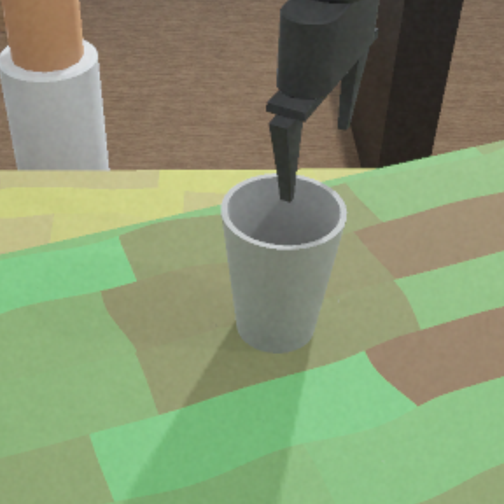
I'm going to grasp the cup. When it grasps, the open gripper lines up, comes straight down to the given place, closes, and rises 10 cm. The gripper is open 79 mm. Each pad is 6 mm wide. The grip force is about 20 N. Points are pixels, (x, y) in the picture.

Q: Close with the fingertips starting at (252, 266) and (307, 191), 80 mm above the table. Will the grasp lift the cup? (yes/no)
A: yes
